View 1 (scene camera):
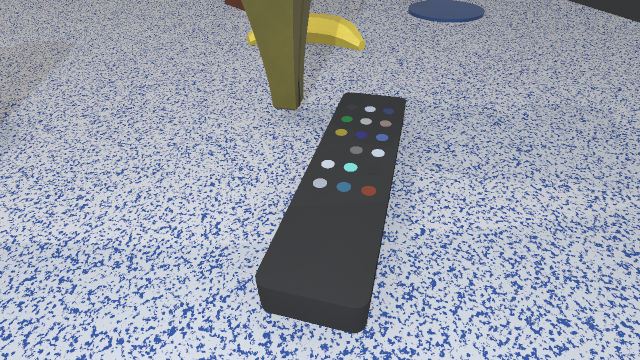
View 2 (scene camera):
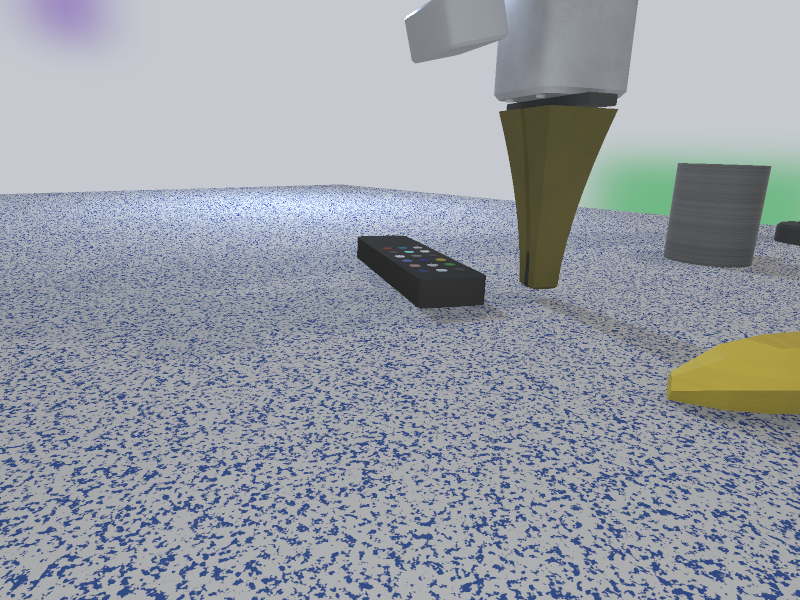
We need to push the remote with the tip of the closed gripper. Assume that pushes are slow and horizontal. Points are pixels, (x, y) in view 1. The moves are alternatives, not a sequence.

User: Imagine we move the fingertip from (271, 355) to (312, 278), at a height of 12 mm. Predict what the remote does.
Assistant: It slides along with almost no turn.

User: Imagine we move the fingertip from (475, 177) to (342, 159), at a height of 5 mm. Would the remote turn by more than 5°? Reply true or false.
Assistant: true

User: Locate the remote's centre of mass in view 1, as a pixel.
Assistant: (351, 175)
